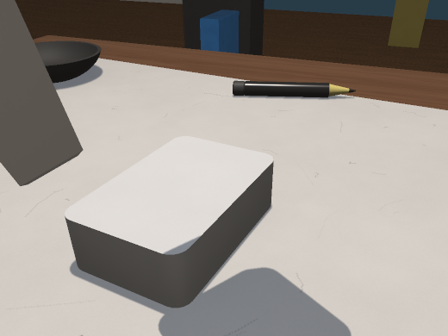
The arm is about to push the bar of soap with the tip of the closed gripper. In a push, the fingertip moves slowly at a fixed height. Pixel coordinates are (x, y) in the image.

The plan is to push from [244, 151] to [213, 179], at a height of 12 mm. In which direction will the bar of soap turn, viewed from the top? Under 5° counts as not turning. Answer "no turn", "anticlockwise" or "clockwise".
no turn
